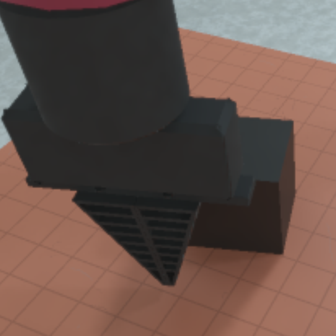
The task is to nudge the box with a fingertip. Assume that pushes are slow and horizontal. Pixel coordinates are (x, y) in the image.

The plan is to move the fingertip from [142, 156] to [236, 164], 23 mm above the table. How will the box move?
It slides, and turns clockwise by about 35° (seen from above).
